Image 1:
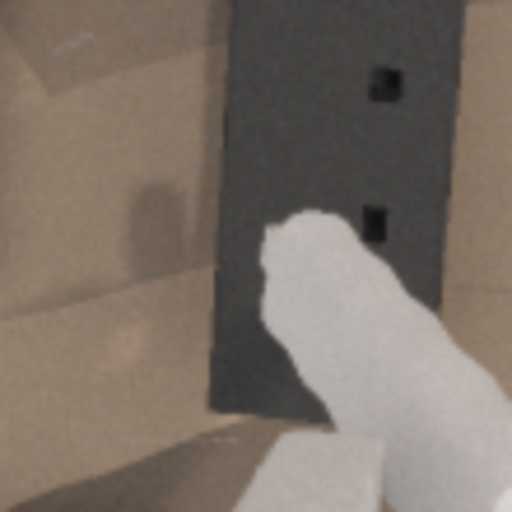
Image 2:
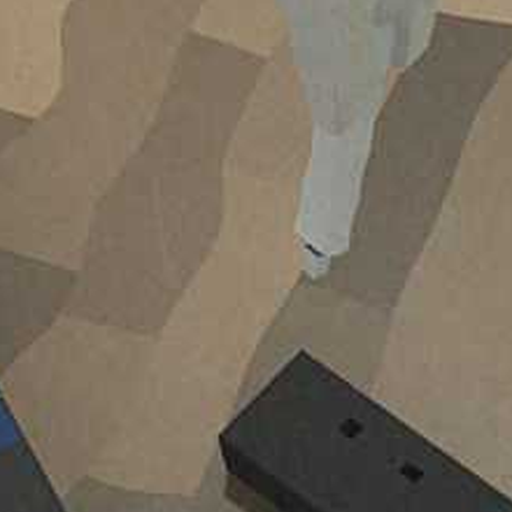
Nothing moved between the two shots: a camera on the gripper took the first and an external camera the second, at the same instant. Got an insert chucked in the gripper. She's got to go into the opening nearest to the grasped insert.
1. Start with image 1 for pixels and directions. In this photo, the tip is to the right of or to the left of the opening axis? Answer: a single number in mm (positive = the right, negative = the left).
-3.0
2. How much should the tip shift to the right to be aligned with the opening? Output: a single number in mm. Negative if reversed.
+3.0
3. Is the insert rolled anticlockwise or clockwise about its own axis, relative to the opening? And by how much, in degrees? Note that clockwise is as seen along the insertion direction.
Can't tell exactly from this view: somewhere between 37° clockwise and 2° clockwise. A closer look or another angle would help.
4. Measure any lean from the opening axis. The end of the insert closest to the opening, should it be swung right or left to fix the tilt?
It should be swung right.
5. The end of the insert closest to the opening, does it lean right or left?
It leans left.
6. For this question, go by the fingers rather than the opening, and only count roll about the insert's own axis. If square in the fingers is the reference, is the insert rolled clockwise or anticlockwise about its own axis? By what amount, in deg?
Can't tell exactly from this view: probably between 24° clockwise and 10° anticlockwise. A closer look or another angle would help.
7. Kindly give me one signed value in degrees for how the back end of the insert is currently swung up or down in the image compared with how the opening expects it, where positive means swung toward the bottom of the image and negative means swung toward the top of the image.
+2°
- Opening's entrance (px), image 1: (384, 85)
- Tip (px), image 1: (283, 246)
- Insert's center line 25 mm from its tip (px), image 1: (366, 348)
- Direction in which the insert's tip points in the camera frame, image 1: [-0.28, -0.24, 0.93]
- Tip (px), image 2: (314, 270)
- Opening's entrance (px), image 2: (350, 428)
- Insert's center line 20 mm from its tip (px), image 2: (331, 188)
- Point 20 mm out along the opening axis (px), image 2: (342, 382)
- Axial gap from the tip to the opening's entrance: 67.4 mm
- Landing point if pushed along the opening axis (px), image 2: (343, 439)
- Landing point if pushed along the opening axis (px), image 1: (359, 88)
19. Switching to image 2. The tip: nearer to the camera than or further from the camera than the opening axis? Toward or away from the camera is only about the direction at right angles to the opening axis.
Nearer
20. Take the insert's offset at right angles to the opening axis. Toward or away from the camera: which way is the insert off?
Toward the camera
